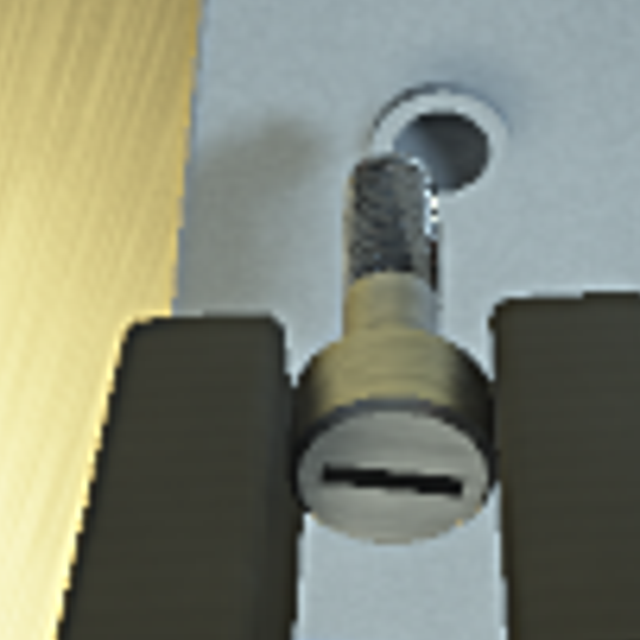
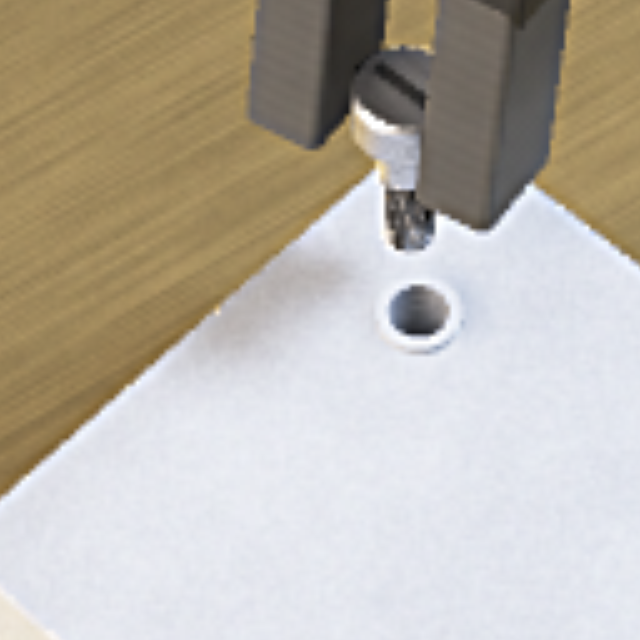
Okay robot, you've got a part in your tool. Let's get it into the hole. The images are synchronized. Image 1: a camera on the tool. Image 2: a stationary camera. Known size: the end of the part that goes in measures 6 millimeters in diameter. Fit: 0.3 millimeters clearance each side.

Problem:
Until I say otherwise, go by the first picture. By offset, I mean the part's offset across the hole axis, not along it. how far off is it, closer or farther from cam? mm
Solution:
closer, 3 mm
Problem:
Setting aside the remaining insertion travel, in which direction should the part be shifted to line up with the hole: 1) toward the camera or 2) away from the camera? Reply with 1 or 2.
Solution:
2
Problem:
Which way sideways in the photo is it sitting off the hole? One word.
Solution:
left
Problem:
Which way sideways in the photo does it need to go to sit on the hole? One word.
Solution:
right
